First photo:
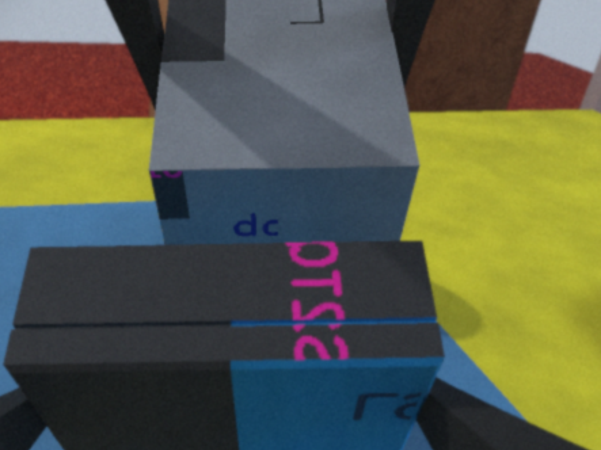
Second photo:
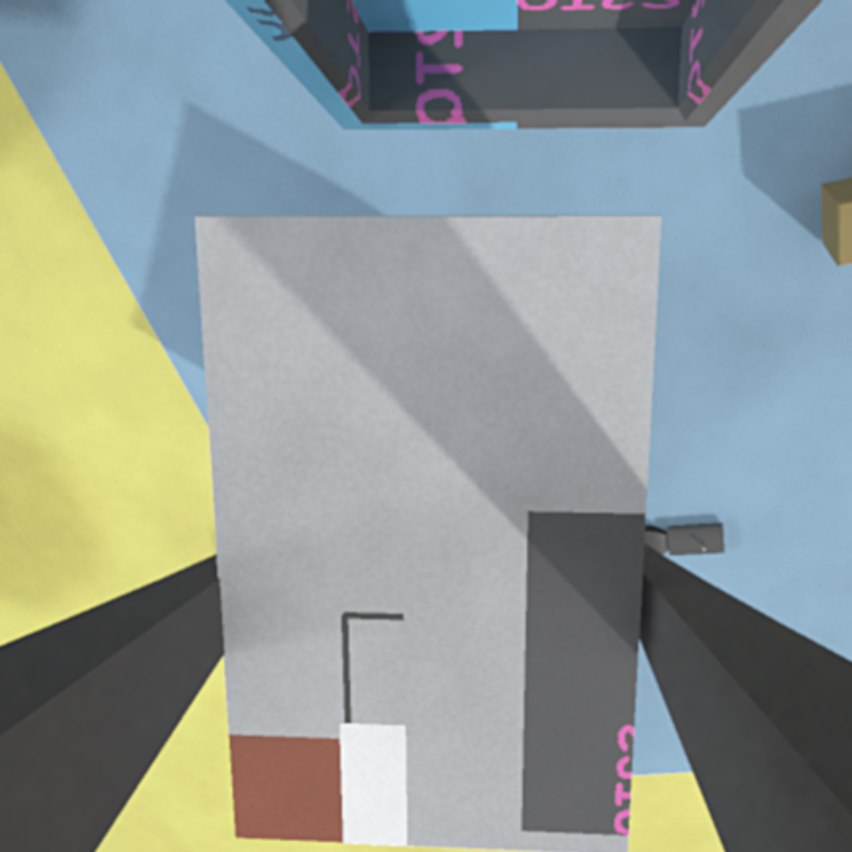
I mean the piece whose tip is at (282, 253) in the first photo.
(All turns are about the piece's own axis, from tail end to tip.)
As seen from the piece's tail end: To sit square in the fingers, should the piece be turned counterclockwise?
no
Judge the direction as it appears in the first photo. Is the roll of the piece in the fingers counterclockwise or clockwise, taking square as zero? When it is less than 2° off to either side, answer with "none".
clockwise
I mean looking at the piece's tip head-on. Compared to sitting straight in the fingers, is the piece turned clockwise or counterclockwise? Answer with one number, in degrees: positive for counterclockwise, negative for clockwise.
-3
